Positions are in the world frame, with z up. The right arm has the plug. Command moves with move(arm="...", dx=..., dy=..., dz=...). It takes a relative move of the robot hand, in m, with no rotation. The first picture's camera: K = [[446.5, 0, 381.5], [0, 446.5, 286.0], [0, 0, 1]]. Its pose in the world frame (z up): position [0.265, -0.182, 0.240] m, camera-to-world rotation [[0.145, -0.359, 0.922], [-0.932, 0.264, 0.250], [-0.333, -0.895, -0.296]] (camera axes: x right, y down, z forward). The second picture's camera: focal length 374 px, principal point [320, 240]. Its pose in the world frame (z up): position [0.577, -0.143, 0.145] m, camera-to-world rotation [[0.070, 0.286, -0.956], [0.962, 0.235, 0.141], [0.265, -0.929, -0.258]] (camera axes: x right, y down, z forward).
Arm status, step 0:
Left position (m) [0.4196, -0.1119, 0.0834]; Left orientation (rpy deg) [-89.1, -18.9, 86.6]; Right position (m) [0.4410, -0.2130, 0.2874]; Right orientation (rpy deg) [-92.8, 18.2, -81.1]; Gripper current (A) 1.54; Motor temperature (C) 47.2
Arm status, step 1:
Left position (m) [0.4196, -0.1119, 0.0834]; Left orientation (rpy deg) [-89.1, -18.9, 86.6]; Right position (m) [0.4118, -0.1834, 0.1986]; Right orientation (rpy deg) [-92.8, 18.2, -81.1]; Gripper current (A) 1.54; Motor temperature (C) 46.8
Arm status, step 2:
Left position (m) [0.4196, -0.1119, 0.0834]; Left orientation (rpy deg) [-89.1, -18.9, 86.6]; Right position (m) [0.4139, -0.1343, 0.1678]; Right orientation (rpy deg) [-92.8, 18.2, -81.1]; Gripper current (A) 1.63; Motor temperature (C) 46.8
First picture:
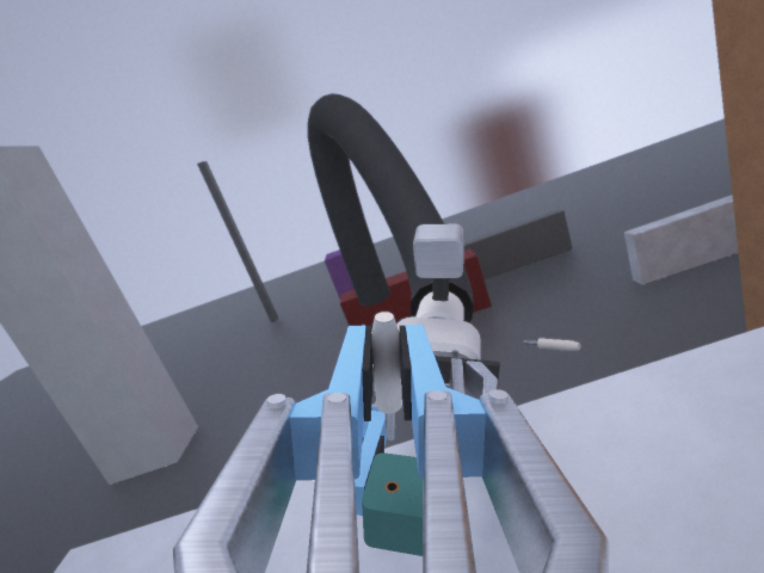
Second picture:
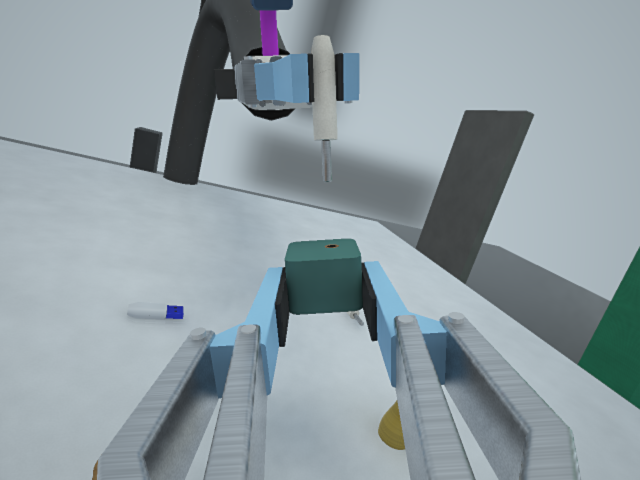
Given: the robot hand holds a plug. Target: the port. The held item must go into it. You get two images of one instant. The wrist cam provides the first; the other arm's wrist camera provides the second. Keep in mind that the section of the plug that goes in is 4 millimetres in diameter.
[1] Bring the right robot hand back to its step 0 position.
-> move(arm="right", dx=0.0271, dy=-0.0787, dz=0.1196)
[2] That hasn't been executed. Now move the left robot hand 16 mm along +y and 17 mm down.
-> move(arm="left", dx=0.0000, dy=0.0160, dz=-0.0170)
